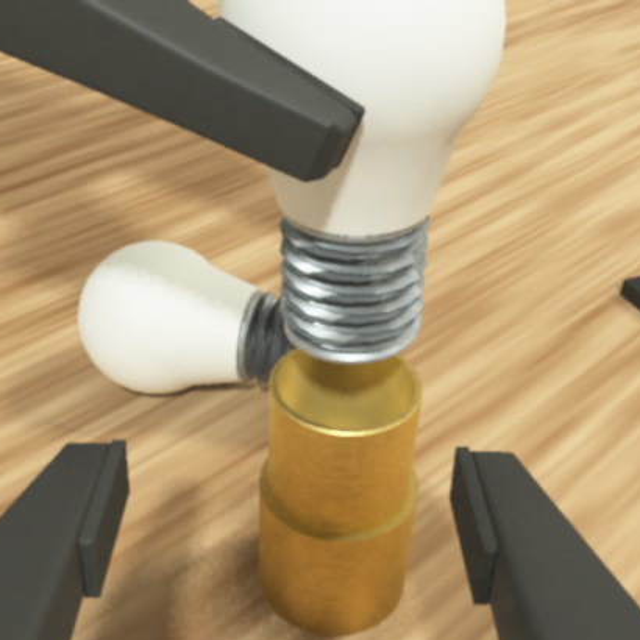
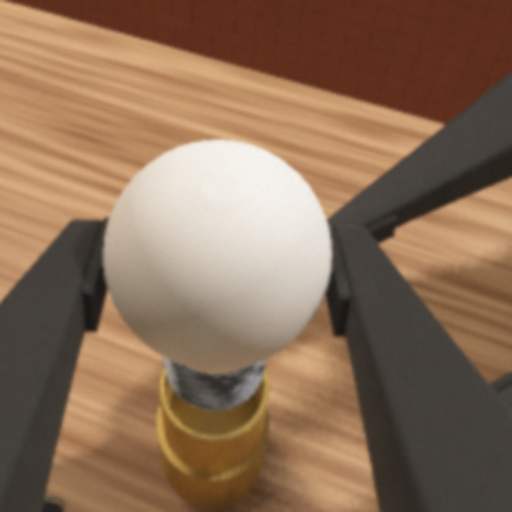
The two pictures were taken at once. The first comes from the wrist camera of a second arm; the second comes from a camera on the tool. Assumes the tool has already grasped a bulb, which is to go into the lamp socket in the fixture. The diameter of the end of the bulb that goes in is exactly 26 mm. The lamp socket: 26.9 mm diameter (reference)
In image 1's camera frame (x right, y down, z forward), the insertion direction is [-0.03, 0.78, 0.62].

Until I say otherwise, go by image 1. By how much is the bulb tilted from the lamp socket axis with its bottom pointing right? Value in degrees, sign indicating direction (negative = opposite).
2
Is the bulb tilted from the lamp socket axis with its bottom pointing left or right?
Right
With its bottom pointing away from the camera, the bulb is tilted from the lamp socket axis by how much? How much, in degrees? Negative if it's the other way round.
-1
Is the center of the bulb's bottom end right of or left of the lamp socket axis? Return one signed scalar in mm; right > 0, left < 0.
0.2
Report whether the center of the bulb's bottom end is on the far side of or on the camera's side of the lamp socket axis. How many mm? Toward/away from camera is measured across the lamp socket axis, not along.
Camera's side, 0.1 mm
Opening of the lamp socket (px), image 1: (346, 382)
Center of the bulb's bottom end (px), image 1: (351, 326)
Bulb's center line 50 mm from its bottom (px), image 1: (359, 54)
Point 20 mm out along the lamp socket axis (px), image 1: (352, 296)
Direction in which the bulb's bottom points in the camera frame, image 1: [0.00, 0.80, 0.60]
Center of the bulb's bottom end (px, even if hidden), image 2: (215, 362)
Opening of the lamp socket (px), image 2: (214, 384)
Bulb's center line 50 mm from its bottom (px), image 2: (217, 262)
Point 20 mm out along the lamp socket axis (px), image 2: (215, 351)
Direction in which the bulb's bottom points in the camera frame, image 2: [-0.03, 0.62, 0.79]
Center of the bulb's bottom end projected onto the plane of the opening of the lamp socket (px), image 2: (214, 383)
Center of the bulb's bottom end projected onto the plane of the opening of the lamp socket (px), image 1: (346, 382)
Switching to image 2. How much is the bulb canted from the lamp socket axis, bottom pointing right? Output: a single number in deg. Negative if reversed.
0
